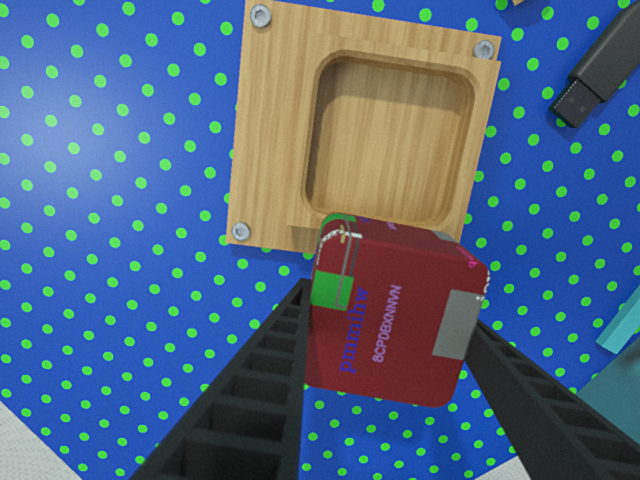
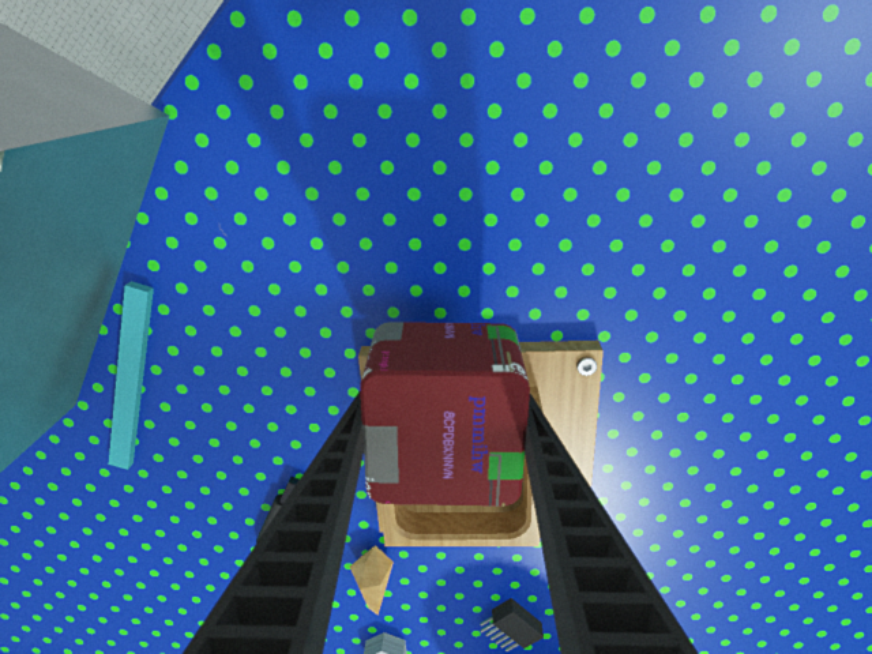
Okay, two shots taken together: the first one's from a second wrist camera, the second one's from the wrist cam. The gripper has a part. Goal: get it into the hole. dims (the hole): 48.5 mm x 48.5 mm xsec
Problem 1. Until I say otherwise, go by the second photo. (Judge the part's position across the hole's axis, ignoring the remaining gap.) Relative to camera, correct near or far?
Far

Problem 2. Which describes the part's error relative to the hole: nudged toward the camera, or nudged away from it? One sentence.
It's nudged toward the camera.

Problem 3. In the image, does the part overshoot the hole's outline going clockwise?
Yes.

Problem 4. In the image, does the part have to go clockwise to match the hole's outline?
No.

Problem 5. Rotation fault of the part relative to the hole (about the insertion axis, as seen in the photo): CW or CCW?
CW

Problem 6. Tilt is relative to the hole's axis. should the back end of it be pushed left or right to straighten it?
left

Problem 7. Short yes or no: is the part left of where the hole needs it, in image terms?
Yes
